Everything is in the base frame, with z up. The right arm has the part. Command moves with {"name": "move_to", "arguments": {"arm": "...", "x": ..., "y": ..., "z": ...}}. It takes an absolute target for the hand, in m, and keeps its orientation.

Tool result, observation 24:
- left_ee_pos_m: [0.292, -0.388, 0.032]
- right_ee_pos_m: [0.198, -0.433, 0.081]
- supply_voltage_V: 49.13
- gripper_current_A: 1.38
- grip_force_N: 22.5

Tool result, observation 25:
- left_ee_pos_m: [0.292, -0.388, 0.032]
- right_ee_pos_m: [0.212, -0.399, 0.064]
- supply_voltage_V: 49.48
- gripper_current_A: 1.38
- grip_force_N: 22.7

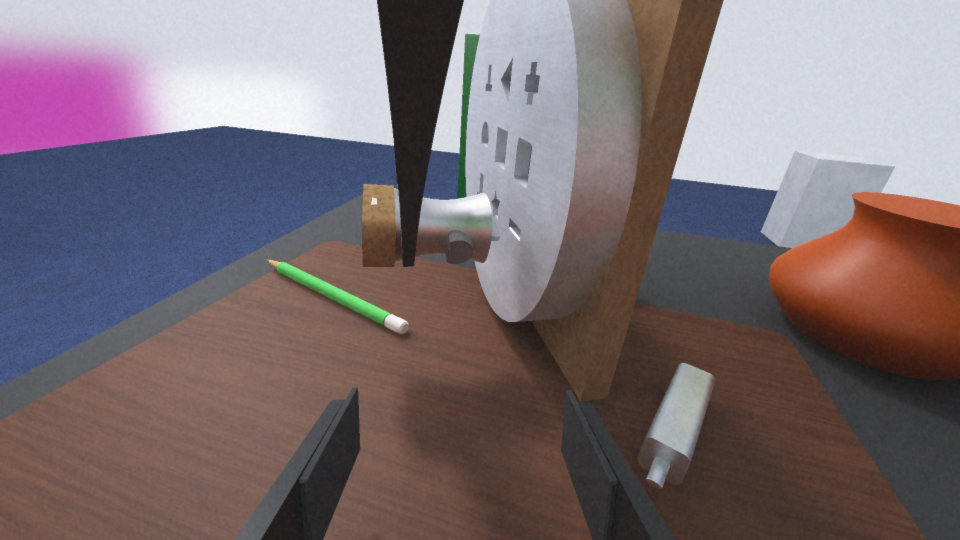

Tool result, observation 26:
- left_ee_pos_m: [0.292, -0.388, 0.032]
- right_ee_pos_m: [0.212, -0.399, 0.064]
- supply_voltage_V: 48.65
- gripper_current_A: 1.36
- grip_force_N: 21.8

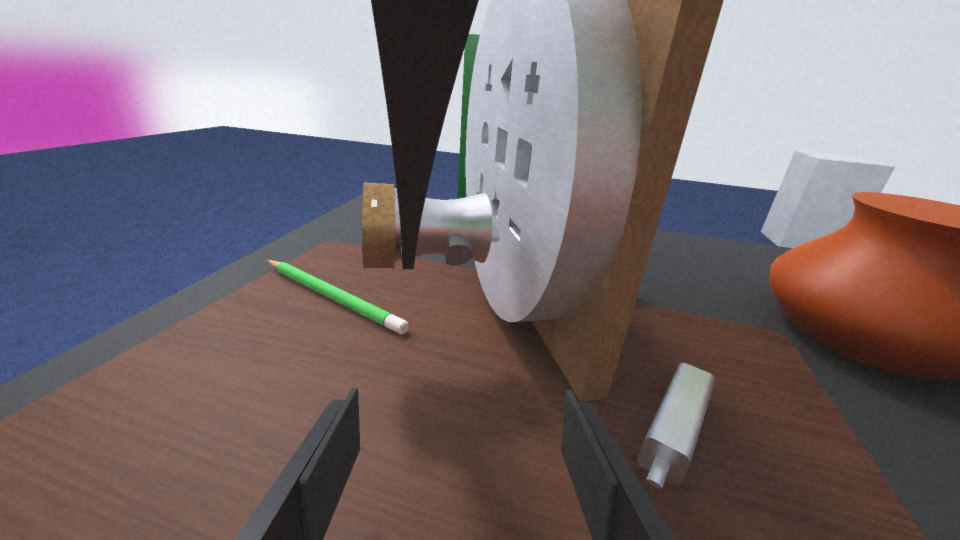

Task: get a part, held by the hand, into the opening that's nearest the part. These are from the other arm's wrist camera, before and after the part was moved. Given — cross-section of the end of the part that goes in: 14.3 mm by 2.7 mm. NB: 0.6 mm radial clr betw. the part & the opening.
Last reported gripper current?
1.36 A

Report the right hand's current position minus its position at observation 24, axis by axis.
[0.014, 0.034, -0.017]

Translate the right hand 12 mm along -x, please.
{"name": "move_to", "arguments": {"arm": "right", "x": 0.200, "y": -0.399, "z": 0.064}}
